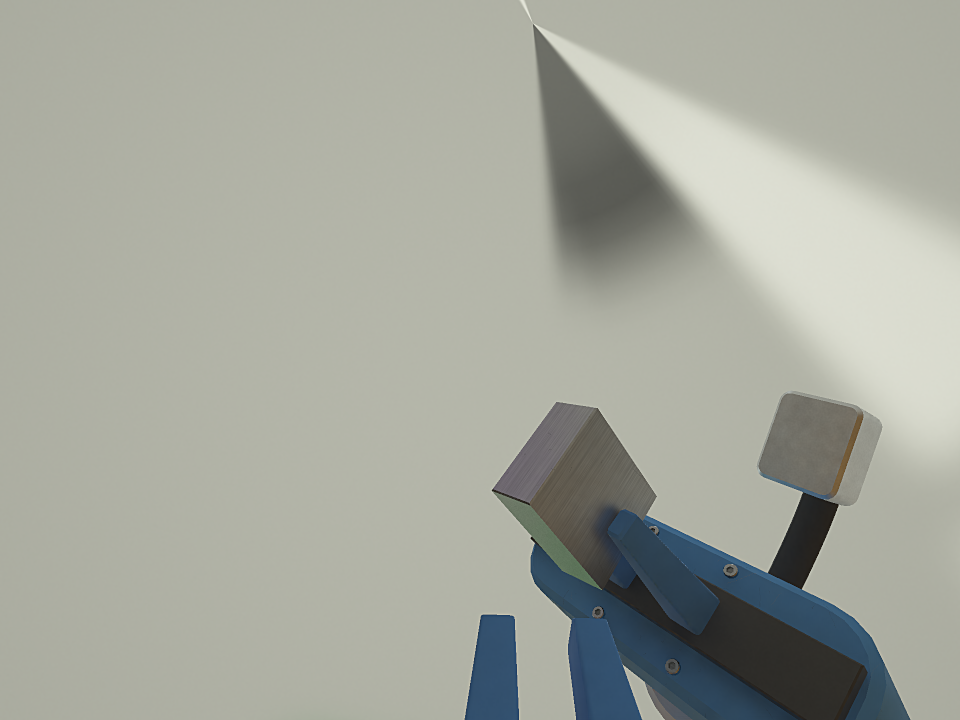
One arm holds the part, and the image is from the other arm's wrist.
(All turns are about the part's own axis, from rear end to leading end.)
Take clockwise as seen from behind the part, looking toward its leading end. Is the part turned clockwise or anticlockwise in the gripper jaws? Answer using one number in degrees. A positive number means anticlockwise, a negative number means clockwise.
-6
